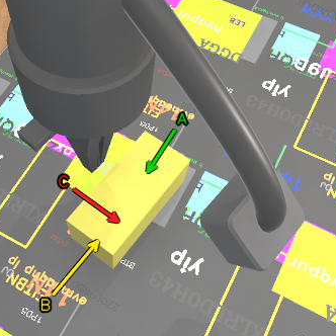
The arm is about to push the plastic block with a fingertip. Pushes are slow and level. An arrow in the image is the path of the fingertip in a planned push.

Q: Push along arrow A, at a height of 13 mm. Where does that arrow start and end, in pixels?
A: From [174, 130] to [147, 171]

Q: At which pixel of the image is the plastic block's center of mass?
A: [129, 199]

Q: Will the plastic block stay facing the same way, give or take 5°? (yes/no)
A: yes
